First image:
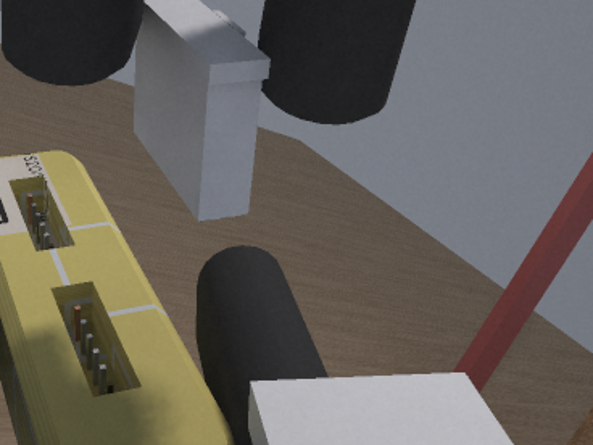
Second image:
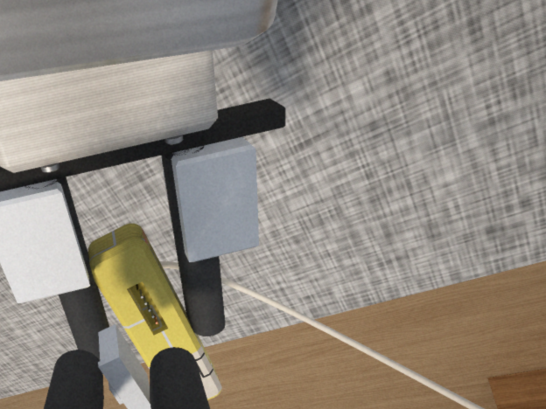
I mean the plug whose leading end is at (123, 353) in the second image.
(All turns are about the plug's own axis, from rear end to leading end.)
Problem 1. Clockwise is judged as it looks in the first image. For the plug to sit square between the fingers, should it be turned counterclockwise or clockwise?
clockwise
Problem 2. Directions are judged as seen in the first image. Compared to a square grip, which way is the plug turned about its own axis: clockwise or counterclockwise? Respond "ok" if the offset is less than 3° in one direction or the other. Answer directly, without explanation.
counterclockwise
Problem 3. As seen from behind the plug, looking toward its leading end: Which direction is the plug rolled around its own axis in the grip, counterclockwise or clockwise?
counterclockwise
